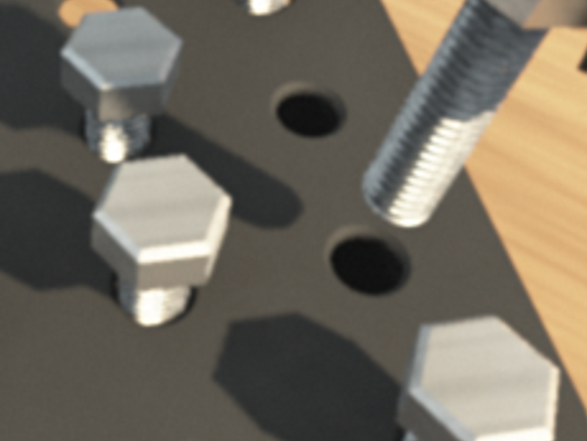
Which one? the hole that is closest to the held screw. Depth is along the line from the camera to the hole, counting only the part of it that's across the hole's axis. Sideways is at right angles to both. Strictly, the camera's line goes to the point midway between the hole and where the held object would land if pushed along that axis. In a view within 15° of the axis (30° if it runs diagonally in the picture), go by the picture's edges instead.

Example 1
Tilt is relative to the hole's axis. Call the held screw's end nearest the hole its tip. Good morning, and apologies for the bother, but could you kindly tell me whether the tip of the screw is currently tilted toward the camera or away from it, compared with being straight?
Toward

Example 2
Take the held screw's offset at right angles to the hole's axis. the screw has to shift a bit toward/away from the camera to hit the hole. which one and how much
toward, 0.7 mm

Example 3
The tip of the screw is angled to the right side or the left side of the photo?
It is angled to the left side.

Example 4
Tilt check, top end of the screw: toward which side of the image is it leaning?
Right
